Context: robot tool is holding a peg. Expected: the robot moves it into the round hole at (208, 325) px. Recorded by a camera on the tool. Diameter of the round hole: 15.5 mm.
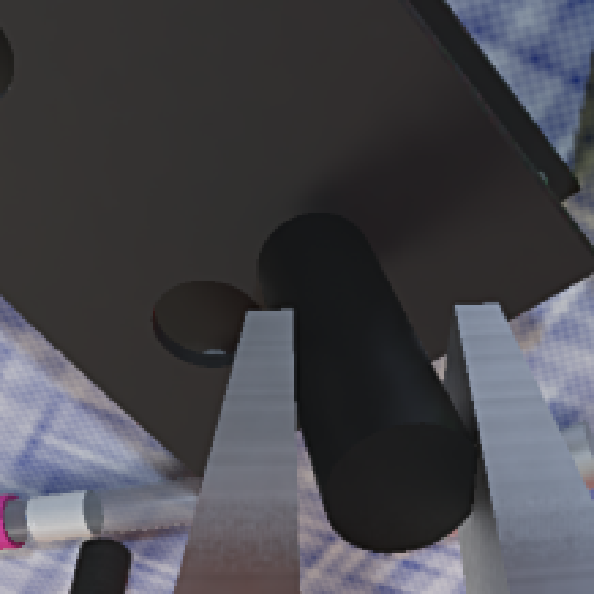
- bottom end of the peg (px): (315, 265)
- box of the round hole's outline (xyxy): [151, 280, 266, 367]
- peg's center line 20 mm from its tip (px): (345, 343)
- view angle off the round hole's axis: 41°
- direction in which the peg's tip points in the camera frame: [-0.15, -0.22, 0.96]
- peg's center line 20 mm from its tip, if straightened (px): (309, 374)
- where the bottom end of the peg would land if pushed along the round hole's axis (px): (316, 244)
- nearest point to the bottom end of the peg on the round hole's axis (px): (205, 347)

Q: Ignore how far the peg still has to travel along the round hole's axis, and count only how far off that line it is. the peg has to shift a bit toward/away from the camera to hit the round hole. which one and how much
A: away, 15 mm

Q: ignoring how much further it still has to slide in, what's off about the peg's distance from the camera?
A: it's too close

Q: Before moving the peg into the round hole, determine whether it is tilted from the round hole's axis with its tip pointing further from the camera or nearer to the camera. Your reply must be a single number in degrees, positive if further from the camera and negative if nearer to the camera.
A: 13
